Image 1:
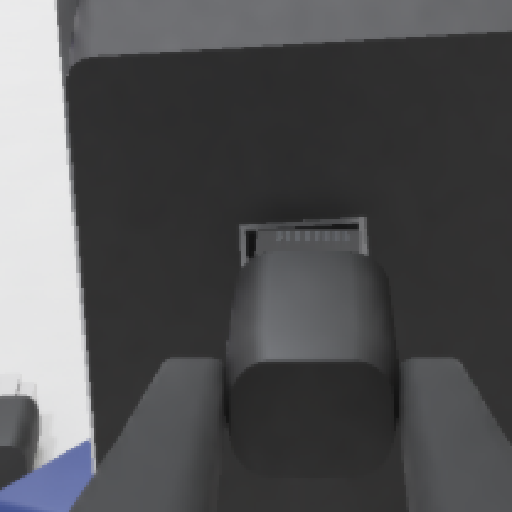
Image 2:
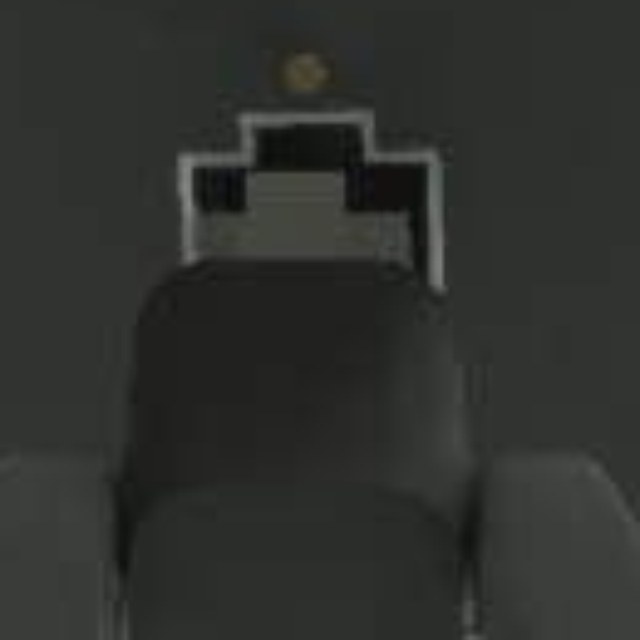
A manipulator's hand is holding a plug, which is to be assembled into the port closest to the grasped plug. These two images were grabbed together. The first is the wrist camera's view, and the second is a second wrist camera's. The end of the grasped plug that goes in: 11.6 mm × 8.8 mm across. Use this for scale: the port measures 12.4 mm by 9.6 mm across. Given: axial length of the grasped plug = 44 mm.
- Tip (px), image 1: (312, 259)
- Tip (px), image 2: (295, 273)
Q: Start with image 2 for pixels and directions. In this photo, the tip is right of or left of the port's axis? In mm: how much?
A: Left, 0.3 mm
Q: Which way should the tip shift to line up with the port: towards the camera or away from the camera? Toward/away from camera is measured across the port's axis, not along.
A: Towards
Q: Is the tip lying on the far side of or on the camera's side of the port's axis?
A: Far side
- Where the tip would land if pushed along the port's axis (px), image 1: (309, 249)
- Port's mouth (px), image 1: (304, 259)
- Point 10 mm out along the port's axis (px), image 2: (295, 296)
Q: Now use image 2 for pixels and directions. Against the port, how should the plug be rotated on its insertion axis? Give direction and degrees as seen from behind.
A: Anticlockwise 2°
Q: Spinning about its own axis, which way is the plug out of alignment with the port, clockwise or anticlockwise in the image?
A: It's out clockwise.
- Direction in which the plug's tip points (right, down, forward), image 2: [0.00, -0.29, 0.96]
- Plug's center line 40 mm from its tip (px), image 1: (312, 403)
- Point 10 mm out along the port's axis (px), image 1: (312, 287)
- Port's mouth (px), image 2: (312, 230)
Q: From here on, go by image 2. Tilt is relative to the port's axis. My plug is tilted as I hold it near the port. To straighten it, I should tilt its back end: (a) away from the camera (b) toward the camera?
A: a
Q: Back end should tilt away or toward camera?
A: away
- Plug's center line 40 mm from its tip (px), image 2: (295, 574)
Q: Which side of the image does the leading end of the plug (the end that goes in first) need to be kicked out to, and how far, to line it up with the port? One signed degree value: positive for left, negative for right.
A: -5°
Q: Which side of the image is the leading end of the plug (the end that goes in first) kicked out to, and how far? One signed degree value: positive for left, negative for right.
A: 5°
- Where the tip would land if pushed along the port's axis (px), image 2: (301, 249)
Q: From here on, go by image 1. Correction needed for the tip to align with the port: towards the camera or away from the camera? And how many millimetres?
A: Away, 0.9 mm
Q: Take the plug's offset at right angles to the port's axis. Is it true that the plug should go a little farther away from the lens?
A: Yes
